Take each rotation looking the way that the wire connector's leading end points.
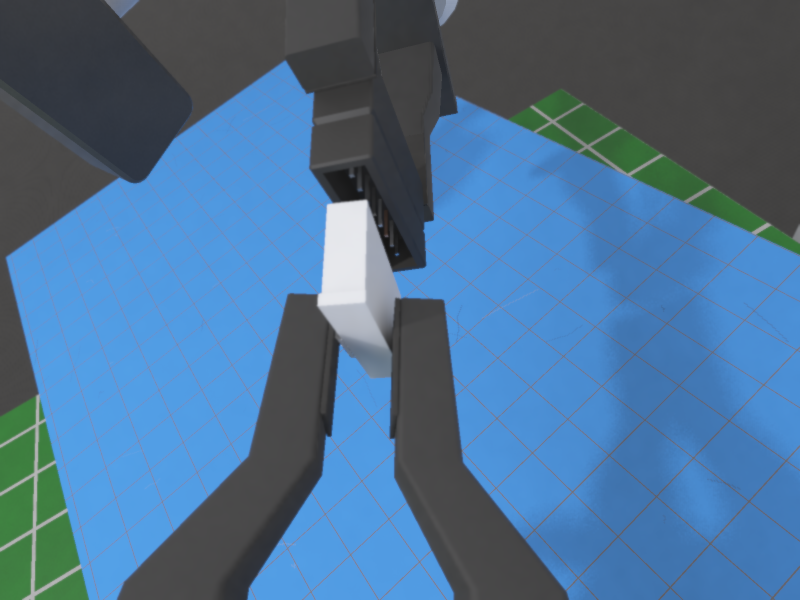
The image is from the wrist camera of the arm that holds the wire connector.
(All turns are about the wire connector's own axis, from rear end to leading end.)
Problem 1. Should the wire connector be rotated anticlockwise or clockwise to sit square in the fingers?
Clockwise
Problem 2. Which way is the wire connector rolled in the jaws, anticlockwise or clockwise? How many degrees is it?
Anticlockwise, 11.5 degrees
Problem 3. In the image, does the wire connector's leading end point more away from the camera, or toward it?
Away
